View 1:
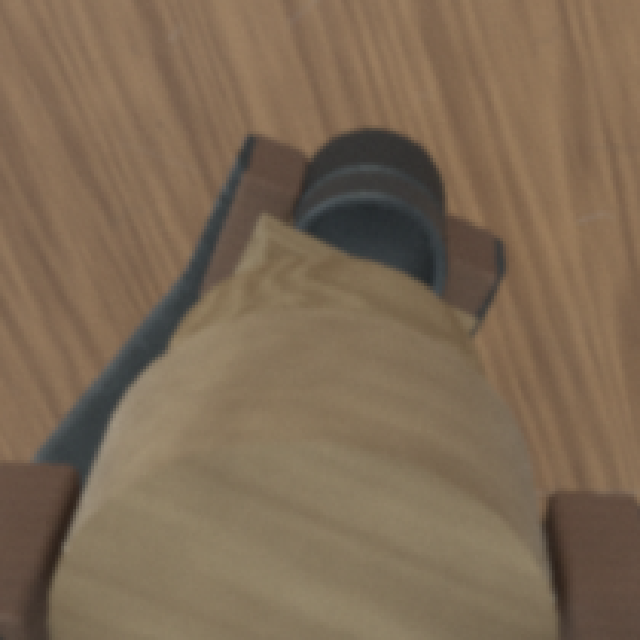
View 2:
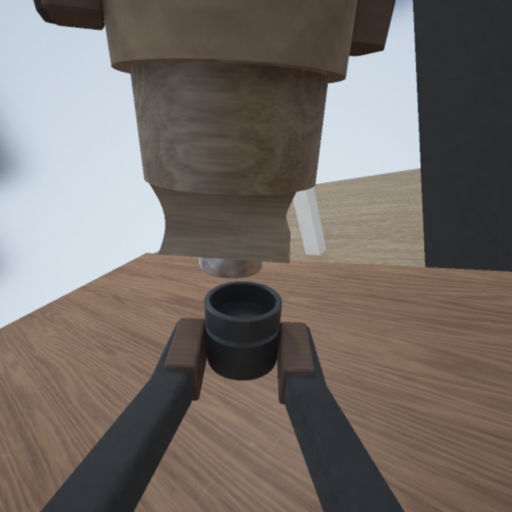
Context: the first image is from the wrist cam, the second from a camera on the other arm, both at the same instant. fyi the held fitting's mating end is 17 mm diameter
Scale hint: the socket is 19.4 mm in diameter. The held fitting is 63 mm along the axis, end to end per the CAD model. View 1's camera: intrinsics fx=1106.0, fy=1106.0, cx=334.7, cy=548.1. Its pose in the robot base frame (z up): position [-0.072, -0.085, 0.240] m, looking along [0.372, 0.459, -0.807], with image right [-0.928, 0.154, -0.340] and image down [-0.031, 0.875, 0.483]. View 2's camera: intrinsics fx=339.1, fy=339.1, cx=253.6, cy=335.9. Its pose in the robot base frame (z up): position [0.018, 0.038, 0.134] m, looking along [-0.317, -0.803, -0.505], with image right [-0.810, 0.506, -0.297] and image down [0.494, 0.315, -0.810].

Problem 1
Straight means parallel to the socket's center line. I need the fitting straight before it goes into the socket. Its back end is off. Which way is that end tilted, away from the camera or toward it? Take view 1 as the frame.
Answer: Toward the camera.
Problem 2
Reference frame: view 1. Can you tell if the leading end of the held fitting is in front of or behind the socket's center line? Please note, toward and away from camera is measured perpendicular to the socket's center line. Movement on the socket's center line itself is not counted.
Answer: Behind
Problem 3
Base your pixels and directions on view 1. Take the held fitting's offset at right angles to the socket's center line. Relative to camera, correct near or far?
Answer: Near
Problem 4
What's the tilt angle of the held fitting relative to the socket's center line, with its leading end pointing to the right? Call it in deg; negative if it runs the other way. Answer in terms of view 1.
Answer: -1
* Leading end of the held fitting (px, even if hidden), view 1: [331, 324]
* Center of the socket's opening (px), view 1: [365, 272]
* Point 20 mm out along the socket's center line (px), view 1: [359, 349]
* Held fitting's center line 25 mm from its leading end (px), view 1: [322, 424]
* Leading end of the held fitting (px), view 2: [231, 266]
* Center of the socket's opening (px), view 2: [243, 298]
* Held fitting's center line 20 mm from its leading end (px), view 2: [231, 185]
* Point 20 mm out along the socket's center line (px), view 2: [244, 231]
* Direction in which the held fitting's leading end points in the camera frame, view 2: [-0.04, 0.84, 0.54]
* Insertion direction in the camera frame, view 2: [-0.04, 0.80, 0.60]
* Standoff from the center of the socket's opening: 11.6 mm
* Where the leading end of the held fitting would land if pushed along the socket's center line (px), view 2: [231, 303]
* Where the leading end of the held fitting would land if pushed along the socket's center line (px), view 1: [336, 281]
